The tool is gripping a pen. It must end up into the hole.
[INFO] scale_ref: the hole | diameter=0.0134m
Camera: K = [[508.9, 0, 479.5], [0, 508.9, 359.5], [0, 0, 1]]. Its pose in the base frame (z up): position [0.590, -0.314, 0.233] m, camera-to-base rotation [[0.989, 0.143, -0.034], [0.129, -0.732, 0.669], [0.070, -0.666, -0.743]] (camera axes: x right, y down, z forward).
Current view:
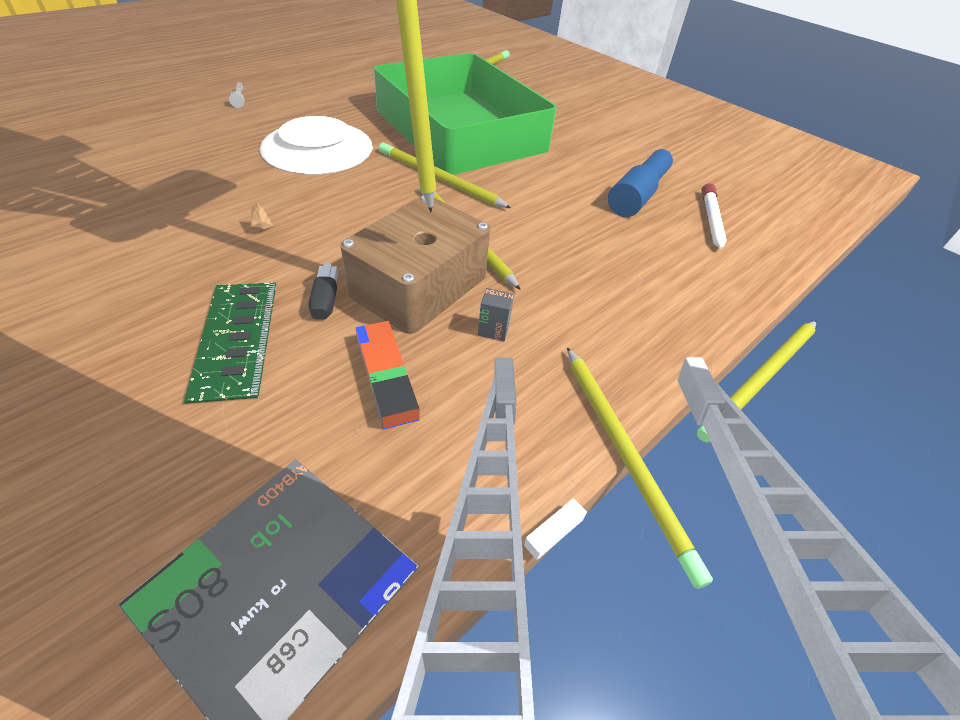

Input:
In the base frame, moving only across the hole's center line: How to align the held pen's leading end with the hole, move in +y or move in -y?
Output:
+y
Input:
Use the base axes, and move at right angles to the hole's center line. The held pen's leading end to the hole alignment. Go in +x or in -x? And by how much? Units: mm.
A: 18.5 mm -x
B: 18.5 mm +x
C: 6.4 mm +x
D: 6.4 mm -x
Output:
D
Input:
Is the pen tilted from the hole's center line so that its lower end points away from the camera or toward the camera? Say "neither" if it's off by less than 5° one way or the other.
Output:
toward
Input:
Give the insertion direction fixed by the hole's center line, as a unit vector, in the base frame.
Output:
[0.00, 0.00, -1.00]
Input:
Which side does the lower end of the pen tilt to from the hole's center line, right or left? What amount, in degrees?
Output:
right, 6°
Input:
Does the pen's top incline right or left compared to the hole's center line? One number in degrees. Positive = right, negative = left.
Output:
-6
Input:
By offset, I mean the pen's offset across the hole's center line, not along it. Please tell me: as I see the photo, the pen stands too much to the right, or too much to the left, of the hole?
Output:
Too much to the right
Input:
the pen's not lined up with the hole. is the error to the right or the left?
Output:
to the right
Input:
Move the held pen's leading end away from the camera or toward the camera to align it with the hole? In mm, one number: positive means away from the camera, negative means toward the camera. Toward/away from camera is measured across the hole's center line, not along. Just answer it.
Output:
14.3
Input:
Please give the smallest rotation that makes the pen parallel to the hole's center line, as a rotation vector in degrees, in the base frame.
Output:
[6, 7, 0]
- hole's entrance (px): (425, 238)
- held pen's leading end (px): (430, 212)
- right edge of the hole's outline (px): (435, 238)
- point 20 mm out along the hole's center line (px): (424, 210)
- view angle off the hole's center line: 55°
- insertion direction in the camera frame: [-0.07, 0.67, 0.74]
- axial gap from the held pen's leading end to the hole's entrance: 27.9 mm
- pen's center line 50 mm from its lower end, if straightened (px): (430, 125)
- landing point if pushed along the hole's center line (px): (430, 251)
